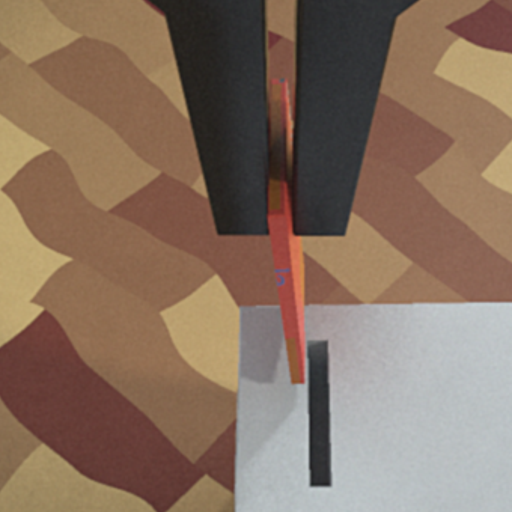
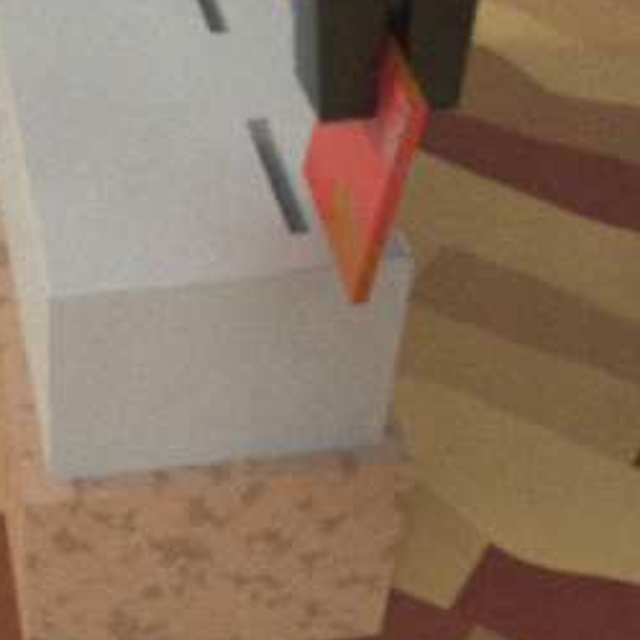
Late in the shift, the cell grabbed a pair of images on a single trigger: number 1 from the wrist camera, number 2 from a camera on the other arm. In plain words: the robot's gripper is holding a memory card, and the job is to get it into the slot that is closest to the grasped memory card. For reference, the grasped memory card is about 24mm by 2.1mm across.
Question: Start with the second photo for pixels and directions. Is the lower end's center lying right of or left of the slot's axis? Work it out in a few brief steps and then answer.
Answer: Lower end at (332,235), slot at (278,173)
Gap along the axis ≈ 1.4 mm
Pushed straight in, it lands at (331,243)
Its miss has a component of 61.3 px right
Scale that way ≈ 7.71 px/mm
Offset = 61.3 / 7.71 = 8.0 mm
So: right
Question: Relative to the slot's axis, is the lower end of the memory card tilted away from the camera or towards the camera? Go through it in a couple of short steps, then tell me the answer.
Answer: If it were straight, the memory card would be seen about 50° from end-on
It's seen about 47° from end-on
Its back end leans 50 - 47 = 3° towards the camera, so its lower end points away from the camera
So: away
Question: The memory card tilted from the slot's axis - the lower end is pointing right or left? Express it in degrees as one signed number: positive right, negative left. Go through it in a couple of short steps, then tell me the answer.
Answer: Lower end at (332,235)
30 mm back along its center line: (382,50)
If it were straight, that would be at (360,36)
The difference has a component of 23.4 px right
At about 8.86 px/mm, that's 23.4 / 8.86 = 2.6 mm
Its back end leans asin(2.6 / 30) = 5° that way, so its lower end points left
So: -5
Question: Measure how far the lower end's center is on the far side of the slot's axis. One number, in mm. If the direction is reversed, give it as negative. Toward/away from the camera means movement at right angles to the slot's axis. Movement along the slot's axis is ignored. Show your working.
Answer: The second photo: lower end at (332,235), slot at (278,173)
The first photo: lower end at (297,322), slot at (319,410)
Let g be the gap along the axis, d the offset away from the second photo's camera, and s the offset to the right in the second photo
s ≈ 8.0 mm
In the second photo it looks -7.1 mm out along the axis: 0.79 g + 0.61 d - 0.01 s = -7.1
In the first photo it looks 13.8 mm out along the axis: 0.47 g - 0.85 d + 0.26 s = 13.8
Solving: g = 1.2 mm, d = -13.1 mm
So: -13.1
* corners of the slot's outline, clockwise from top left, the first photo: (307,340), (328,339), (332,486), (309,487)
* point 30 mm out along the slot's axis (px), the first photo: (322,286)
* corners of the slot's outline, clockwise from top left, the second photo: (244,119), (267,117), (315,232), (290,234)
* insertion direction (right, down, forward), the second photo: [-0.01, 0.78, 0.62]
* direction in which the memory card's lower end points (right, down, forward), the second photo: [-0.08, 0.72, 0.69]
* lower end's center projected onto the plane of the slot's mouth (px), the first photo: (298,327)
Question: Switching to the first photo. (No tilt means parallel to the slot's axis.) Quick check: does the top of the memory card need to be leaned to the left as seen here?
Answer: No.
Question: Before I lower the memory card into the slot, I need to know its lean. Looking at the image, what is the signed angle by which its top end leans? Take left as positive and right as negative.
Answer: 3°
